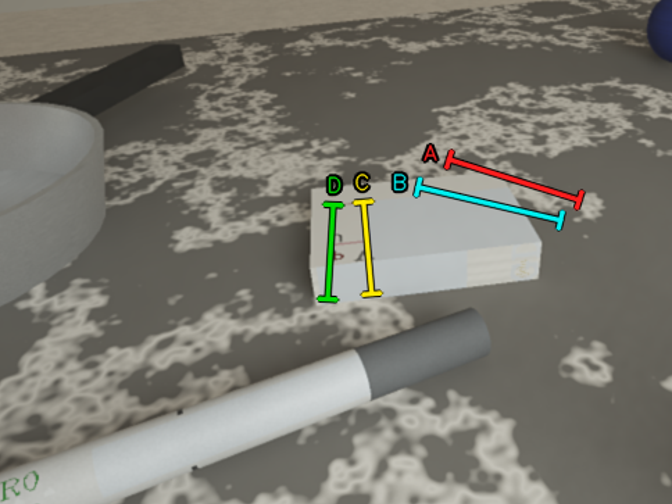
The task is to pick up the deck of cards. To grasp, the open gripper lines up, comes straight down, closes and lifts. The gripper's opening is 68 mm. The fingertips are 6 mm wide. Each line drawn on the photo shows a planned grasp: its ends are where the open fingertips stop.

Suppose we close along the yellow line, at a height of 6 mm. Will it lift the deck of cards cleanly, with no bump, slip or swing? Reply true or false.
true
